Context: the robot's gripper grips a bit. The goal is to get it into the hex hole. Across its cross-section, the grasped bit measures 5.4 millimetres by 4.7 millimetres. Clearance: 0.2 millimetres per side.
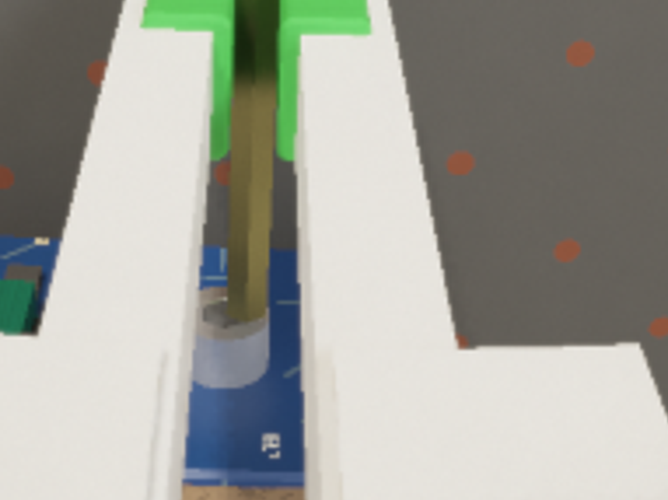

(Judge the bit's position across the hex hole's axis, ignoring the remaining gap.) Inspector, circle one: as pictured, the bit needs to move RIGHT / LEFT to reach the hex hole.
Left
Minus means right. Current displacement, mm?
-2.6 mm
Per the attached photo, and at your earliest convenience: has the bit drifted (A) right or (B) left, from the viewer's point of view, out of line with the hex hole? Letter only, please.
A
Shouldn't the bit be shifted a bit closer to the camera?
No
